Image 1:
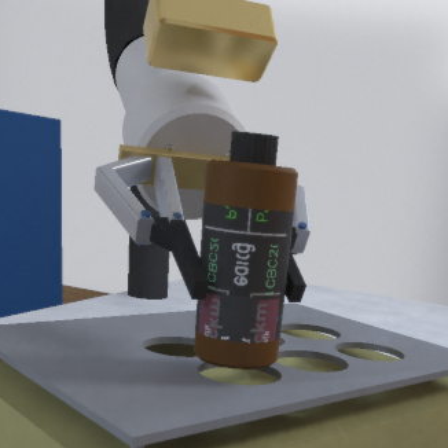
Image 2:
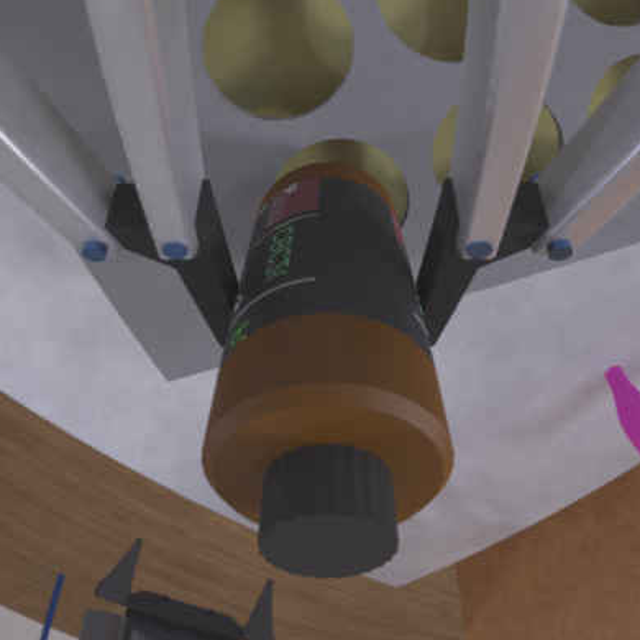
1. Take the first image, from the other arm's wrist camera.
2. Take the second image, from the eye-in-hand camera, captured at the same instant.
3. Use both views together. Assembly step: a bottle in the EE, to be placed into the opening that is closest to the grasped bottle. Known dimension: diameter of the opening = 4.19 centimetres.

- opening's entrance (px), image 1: (239, 371)
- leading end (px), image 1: (235, 358)
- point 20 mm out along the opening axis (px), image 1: (243, 332)
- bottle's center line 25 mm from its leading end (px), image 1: (240, 307)
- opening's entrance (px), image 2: (340, 204)
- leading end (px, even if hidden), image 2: (327, 225)
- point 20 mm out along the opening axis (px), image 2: (341, 235)
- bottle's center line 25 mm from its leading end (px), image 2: (327, 270)
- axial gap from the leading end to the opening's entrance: 7.9 mm
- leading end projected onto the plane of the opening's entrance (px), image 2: (327, 213)
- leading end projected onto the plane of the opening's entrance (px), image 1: (234, 373)
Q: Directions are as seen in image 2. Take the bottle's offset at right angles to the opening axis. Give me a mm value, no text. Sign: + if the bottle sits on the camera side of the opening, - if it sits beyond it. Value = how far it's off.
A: -2.9
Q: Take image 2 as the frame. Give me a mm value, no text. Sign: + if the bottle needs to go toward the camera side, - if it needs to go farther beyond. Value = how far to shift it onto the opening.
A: 2.9
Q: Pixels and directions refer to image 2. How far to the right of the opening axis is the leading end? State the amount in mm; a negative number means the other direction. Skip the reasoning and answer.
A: -4.1
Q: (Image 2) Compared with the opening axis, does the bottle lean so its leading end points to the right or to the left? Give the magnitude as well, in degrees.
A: 0°
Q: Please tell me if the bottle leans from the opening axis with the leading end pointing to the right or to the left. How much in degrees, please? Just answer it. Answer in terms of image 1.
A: 0°
